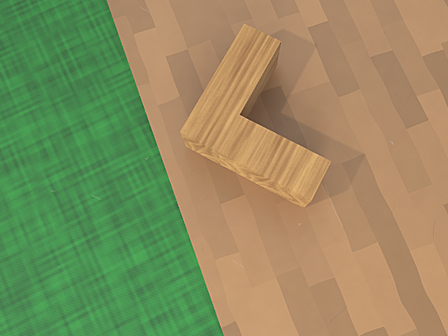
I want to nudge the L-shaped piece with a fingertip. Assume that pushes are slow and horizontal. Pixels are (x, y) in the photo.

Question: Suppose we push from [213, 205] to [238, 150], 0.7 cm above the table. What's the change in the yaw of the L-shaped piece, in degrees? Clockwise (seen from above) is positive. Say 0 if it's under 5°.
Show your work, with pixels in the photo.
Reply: In the photo, it goes mostly up.
The center of mass is at [249, 123].
The push's line passes through the center of mass.
Pushing up, through the center of mass, slides it with almost no turn.
Answer: 0
